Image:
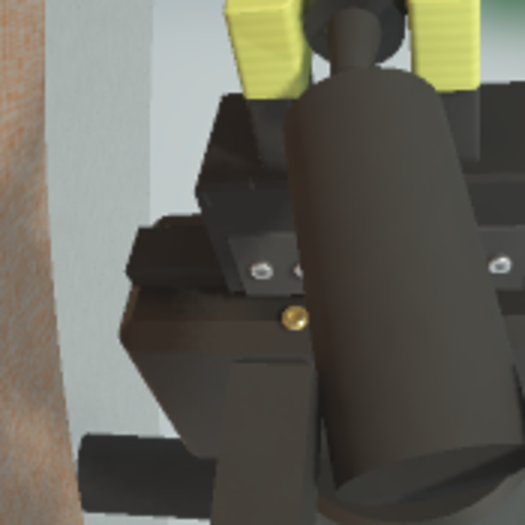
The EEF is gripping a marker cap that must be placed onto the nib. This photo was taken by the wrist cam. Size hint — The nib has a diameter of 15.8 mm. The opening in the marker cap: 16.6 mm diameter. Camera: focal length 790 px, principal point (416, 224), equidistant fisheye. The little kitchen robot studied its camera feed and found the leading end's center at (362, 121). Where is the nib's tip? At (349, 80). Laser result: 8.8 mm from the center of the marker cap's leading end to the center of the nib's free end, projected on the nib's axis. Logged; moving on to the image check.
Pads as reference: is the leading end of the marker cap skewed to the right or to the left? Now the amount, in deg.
left, 12 degrees

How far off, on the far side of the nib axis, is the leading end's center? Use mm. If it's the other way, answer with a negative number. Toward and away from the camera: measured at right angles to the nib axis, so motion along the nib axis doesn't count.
-1.6

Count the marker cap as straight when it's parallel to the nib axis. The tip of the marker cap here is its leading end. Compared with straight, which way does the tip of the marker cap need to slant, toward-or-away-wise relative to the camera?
Away from the camera

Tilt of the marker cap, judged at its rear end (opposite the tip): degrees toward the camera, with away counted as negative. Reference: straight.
-4°

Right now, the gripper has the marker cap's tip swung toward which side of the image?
Left

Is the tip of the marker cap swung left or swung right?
It's swung left.

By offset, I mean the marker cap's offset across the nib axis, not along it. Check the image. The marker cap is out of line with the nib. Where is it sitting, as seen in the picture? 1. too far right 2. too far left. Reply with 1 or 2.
1

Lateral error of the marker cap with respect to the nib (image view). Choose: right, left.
Right
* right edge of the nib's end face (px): (367, 82)
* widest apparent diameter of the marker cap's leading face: 161 px
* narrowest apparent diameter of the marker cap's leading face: 102 px
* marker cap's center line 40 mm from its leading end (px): (430, 443)
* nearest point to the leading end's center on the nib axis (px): (344, 129)
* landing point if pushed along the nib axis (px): (366, 73)
